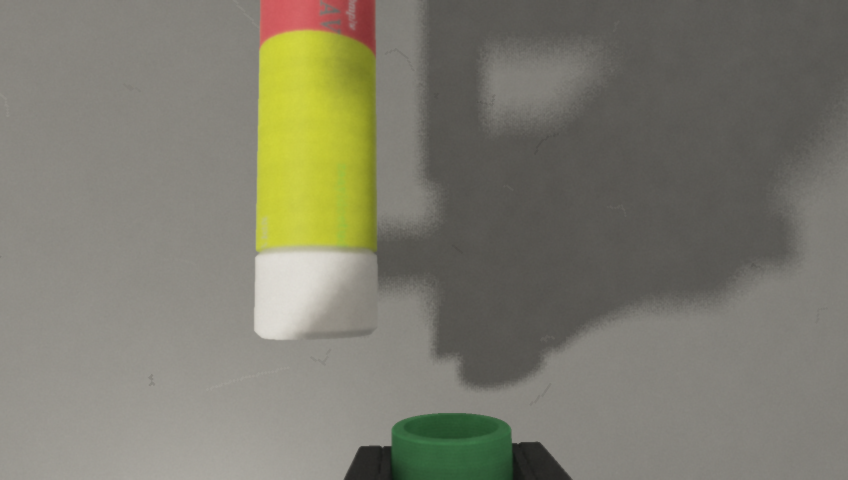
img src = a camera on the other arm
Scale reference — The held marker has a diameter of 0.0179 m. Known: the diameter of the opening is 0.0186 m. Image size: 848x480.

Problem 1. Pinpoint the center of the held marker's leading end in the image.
x=317, y=335
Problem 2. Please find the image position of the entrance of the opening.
x=450, y=425
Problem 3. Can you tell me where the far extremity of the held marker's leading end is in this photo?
x=324, y=331
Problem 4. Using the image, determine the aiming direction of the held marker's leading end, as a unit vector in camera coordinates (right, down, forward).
[0.02, 0.99, -0.11]
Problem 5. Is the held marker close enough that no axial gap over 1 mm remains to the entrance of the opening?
No
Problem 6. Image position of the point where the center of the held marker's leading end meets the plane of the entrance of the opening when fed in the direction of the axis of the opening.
x=316, y=473
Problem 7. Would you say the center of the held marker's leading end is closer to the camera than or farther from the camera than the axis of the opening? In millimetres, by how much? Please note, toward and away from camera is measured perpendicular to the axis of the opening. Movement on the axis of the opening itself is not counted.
24.9 mm closer
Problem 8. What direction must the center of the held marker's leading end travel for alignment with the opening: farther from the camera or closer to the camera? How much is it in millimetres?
24.9 mm farther
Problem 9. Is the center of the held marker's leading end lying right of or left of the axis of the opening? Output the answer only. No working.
Left
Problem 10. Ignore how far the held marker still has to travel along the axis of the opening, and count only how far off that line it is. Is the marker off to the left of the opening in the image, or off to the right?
It's off to the left.
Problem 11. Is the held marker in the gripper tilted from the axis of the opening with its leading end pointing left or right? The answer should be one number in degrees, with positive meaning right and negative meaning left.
0
